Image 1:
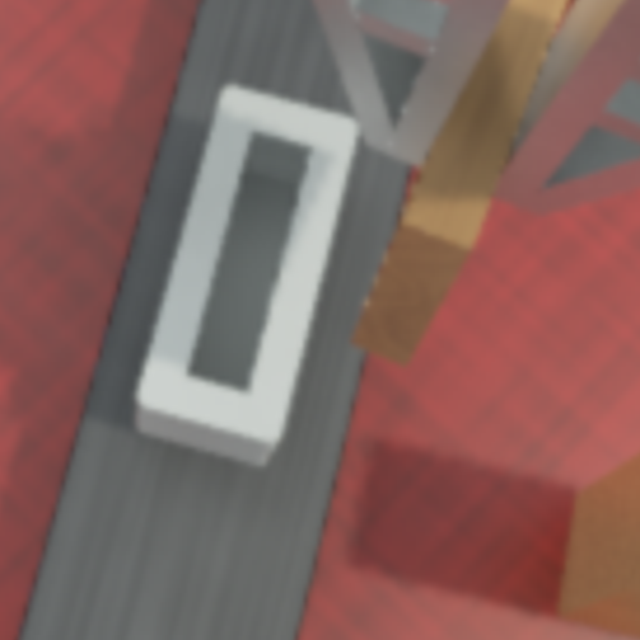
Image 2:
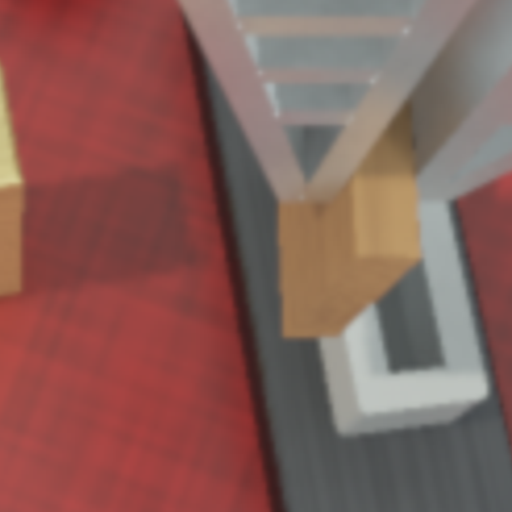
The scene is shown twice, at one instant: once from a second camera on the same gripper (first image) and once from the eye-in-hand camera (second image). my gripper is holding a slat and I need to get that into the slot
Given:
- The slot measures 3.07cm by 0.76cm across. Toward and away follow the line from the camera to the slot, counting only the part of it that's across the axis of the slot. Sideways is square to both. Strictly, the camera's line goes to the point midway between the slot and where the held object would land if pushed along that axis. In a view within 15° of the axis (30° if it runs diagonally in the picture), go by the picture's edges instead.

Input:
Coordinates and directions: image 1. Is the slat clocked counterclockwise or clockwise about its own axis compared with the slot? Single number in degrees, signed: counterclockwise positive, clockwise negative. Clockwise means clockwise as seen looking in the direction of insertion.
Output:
-7.7

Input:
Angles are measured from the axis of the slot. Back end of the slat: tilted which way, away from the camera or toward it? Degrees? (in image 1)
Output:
Away from the camera, 1.7°

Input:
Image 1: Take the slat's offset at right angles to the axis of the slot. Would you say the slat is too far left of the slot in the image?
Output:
No

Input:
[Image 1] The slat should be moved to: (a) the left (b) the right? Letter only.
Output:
a
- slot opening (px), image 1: (250, 259)
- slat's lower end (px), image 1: (428, 227)
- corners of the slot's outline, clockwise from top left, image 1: (251, 129), (313, 146), (249, 394), (184, 376)
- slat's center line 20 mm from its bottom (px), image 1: (459, 161)
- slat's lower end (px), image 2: (304, 212)
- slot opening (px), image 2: (393, 256)
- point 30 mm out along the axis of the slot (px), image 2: (446, 188)
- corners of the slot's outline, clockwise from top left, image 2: (342, 150), (398, 142), (446, 367), (388, 375)
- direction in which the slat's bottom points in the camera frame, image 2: [-0.03, 0.29, 0.96]
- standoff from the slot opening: 29 mm
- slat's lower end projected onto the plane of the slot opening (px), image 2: (270, 274)
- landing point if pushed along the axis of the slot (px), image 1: (388, 294)
